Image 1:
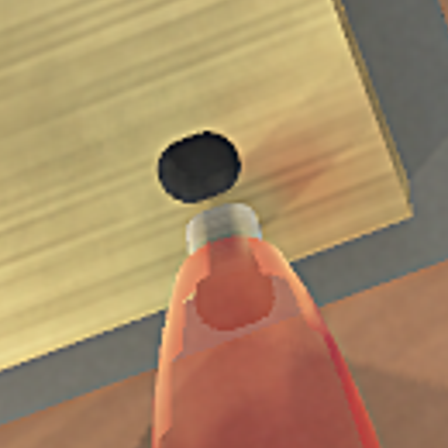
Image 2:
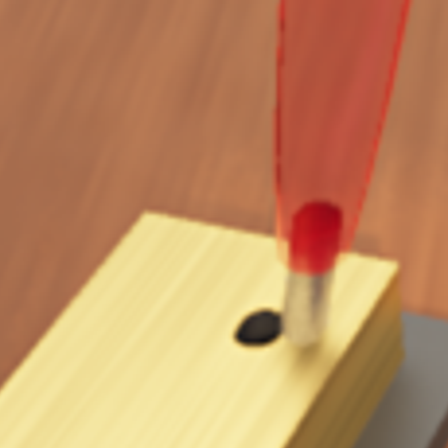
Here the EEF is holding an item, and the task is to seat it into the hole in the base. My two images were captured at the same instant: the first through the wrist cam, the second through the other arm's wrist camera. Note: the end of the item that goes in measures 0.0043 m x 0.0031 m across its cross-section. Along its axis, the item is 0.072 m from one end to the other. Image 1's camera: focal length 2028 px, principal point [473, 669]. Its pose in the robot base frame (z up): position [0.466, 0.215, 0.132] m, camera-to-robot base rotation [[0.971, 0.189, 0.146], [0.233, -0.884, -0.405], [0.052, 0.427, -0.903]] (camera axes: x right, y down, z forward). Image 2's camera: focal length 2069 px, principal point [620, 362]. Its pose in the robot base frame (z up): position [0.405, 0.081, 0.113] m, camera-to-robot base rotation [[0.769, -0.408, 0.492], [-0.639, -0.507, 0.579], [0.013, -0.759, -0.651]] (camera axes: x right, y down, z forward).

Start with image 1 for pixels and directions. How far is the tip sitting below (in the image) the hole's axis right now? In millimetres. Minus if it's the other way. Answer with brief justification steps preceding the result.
Tip at [222, 230], hole at [199, 167]
Gap along the axis ≈ 1.0 mm
Pushed straight in, it lands at [223, 226]
Its miss has a component of 59.0 px down in the image
Scale that way ≈ 17.35 px/mm
Offset = 59.0 / 17.35 = 3.4 mm
Answer: 3.4
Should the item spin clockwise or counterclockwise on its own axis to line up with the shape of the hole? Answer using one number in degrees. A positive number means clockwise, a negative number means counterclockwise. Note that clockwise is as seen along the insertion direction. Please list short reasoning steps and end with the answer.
Across its tip, its midline runs from [188, 241] to [257, 219]
Matched to the hole, that would run from [189, 243] to [256, 216]
So it's rolled about 4° clockwise
Answer: -4
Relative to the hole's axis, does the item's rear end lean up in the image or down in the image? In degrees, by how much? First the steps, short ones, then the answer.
Tip at [222, 230]
20 mm back along its center line: [248, 377]
If it were straight, that would be at [198, 324]
The difference has a component of 55.6 px down in the image
At about 19.69 px/mm, that's 55.6 / 19.69 = 2.8 mm
Its rear end leans asin(2.8 / 20) = 8° that way, so its tip points up in the image
Answer: 8° down
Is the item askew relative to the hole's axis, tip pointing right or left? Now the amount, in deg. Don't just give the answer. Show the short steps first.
Tip at [222, 230]
20 mm back along its center line: [248, 377]
If it were straight, that would be at [198, 324]
The difference has a component of 46.7 px right
At about 20.35 px/mm, that's 46.7 / 20.35 = 2.3 mm
Its rear end leans asin(2.3 / 20) = 7° that way, so its tip points left
Answer: 7° left
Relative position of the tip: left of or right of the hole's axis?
Right
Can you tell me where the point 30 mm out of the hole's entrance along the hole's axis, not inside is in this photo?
[151, 305]
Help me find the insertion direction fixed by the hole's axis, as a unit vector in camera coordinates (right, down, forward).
[-0.05, -0.43, 0.90]
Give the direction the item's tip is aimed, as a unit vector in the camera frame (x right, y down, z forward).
[-0.17, -0.55, 0.82]
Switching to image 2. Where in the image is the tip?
[303, 327]
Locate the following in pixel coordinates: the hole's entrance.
[260, 328]
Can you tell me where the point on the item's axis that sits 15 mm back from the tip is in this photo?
[324, 164]
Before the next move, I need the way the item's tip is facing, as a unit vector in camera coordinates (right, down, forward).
[-0.19, 0.75, 0.63]
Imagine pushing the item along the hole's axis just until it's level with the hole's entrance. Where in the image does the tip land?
[304, 337]
